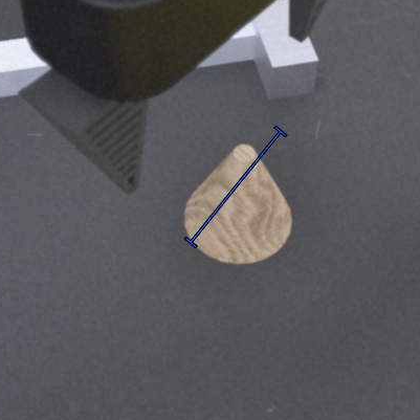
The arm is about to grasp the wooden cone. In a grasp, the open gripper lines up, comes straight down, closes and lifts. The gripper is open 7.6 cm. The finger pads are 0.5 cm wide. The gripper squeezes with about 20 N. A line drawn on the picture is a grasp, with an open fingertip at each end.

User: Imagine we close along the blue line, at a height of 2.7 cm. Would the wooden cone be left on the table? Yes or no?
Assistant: No
